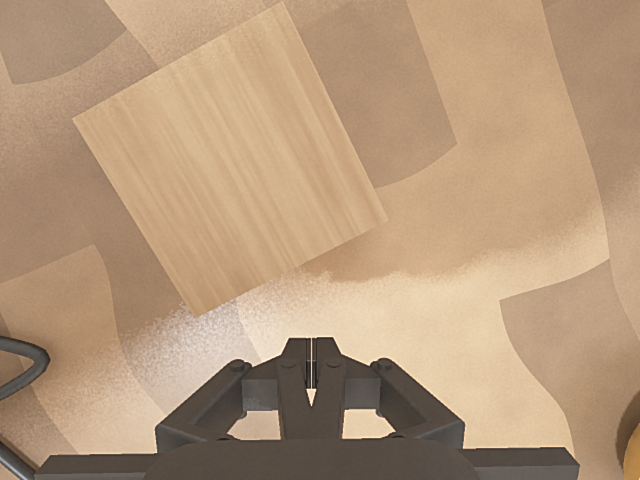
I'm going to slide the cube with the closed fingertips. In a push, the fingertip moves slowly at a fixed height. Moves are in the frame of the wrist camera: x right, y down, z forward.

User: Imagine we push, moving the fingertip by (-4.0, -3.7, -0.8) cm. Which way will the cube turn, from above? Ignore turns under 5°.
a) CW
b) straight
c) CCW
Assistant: a

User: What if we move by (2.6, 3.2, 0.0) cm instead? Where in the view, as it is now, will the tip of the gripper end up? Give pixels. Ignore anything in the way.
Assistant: (384, 442)
